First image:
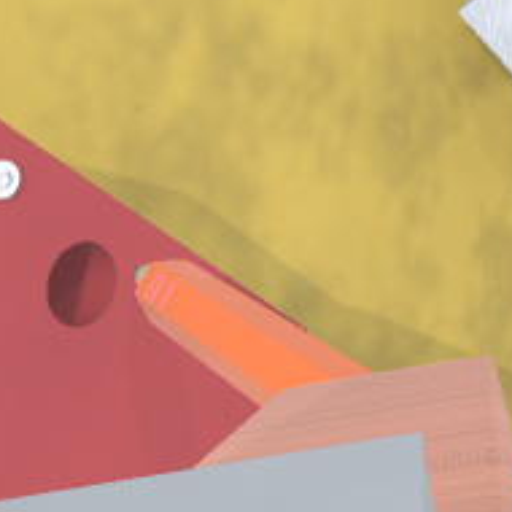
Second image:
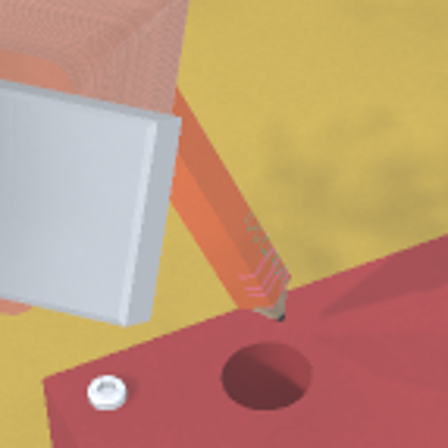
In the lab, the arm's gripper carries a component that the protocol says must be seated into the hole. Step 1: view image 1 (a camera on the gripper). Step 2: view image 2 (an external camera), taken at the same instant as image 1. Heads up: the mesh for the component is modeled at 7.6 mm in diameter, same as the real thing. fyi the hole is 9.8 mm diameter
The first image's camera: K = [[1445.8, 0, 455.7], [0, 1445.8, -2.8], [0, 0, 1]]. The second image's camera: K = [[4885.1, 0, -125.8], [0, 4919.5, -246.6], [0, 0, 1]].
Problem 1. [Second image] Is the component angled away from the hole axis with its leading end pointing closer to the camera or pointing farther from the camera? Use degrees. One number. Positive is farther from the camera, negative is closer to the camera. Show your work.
Leading end at (281, 318)
30 mm back along its center line: (212, 207)
If it were straight, that would be at (263, 122)
The difference has a component of 66.0 px closer to the camera
At about 6.96 px/mm, that's 66.0 / 6.96 = 9.5 mm
Its back end leans asin(9.5 / 30) = 18° that way, so its leading end points farther from the camera
So: 18

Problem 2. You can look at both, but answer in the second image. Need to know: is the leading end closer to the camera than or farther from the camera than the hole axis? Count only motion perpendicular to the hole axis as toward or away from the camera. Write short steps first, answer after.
The second image: leading end at (281, 318), hole at (266, 376)
The first image: leading end at (138, 270), hole at (82, 284)
Let g be the gap along the axis, d the offset away from the second image's camera, and s the offset to the right in the second image
s ≈ 2.1 mm
In the second image it looks 6.0 mm out along the axis: 0.67 g + 0.74 d = 6.0
In the first image it looks -2.9 mm across the axis (down is positive): -0.83 d + 0.56 s = -2.9
Solving: g = 3.5 mm, d = 4.9 mm
So: farther

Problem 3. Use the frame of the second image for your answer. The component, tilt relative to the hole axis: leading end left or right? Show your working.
Leading end at (281, 318)
30 mm back along its center line: (212, 207)
If it were straight, that would be at (263, 122)
The difference has a component of 57.8 px left
At about 9.65 px/mm, that's 57.8 / 9.65 = 6.0 mm
Its back end leans asin(6.0 / 30) = 12° that way, so its leading end points right
So: right
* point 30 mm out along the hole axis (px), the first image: (264, 323)
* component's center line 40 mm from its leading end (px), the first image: (267, 358)
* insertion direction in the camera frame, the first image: [-0.78, -0.01, 0.62]
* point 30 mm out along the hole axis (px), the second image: (248, 181)
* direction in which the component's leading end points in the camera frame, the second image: [0.30, 0.47, 0.83]
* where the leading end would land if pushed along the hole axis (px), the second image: (283, 340)
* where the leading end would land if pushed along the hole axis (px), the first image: (119, 266)

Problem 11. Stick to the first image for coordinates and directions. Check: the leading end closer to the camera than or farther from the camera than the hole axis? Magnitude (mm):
farther, 4.6 mm

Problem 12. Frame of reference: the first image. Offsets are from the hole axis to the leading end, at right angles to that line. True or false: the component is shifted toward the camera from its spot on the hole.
False
